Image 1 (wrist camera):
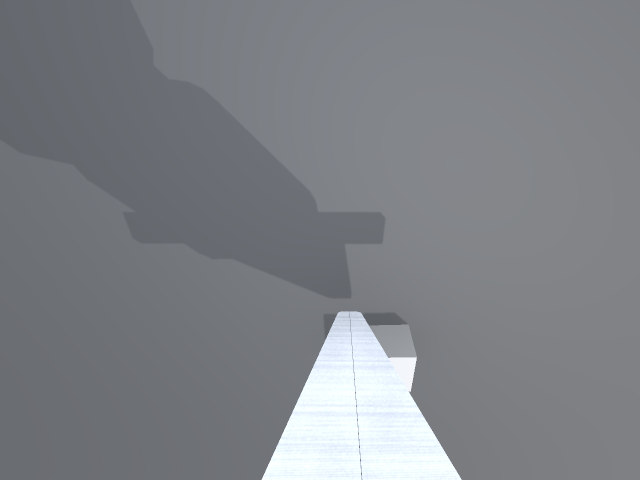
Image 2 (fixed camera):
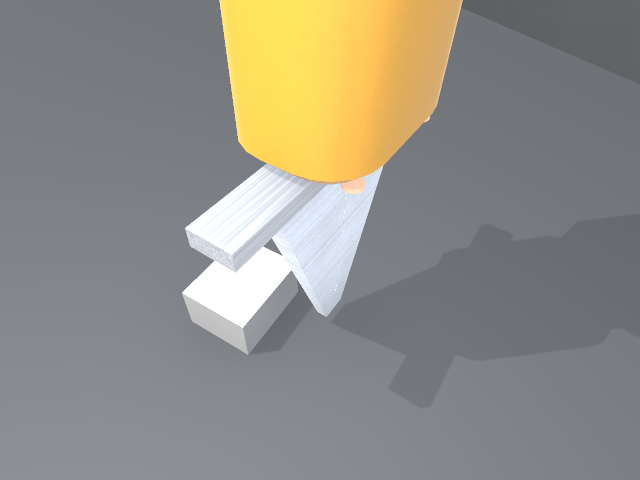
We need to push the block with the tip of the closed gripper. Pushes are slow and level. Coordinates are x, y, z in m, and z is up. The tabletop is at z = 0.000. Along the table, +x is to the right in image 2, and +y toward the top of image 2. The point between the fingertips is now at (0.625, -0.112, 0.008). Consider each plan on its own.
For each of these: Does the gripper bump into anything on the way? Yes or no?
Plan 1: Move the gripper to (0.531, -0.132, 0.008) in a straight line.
Yes
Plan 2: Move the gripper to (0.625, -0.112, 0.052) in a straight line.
No
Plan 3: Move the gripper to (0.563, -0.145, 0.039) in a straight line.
No
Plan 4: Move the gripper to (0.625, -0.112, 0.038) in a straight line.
No
